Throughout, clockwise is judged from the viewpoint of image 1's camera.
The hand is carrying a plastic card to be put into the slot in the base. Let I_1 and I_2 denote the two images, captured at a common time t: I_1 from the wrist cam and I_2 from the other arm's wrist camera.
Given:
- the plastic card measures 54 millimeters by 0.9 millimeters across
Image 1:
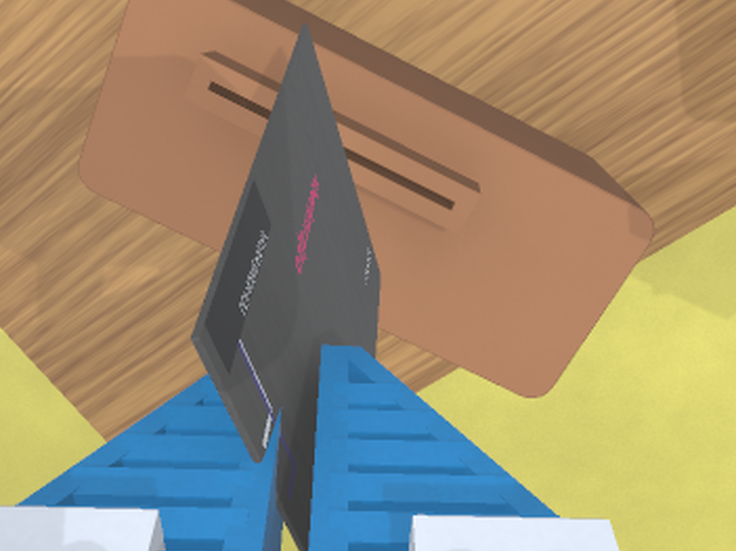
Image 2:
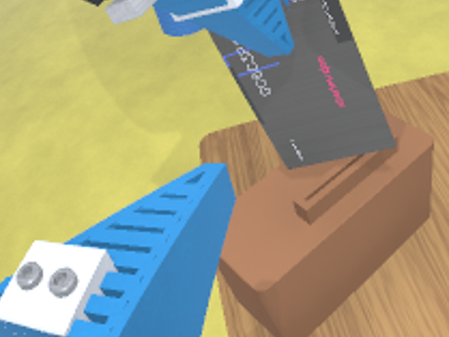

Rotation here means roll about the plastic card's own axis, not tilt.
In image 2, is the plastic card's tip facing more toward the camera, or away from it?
Away
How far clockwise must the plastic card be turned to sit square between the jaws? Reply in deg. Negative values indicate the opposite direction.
17
